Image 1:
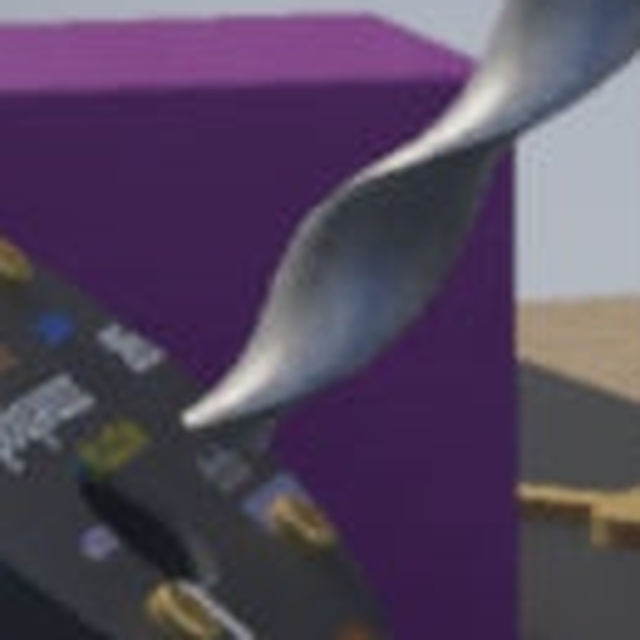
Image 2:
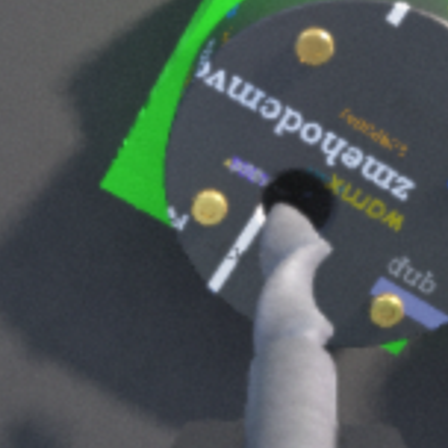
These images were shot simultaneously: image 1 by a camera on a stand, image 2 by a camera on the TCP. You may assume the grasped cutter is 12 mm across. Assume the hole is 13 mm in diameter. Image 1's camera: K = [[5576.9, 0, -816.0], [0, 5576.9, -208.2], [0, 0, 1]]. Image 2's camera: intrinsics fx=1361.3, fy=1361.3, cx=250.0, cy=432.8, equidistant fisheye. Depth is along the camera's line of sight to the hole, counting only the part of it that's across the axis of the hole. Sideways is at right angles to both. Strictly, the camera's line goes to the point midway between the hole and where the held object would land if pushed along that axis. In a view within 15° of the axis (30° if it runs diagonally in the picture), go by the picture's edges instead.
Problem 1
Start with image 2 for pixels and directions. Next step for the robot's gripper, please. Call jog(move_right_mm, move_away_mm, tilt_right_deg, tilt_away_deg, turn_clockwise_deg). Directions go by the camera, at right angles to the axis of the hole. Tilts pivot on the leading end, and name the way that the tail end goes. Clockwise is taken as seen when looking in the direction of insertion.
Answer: jog(0.0, 0.0, 0, 0, 0)
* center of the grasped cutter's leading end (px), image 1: (226, 430)
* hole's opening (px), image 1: (147, 526)
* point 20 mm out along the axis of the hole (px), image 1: (291, 353)
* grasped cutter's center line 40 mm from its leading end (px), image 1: (523, 75)
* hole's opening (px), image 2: (296, 206)
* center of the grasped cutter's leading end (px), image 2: (296, 230)
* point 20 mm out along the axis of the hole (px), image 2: (295, 250)
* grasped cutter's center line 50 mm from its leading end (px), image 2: (292, 366)
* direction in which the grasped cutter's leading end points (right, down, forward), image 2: [0.04, -0.52, 0.85]
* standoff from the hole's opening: 11.1 mm
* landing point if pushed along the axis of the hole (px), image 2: (296, 206)
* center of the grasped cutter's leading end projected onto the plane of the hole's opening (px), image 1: (146, 525)
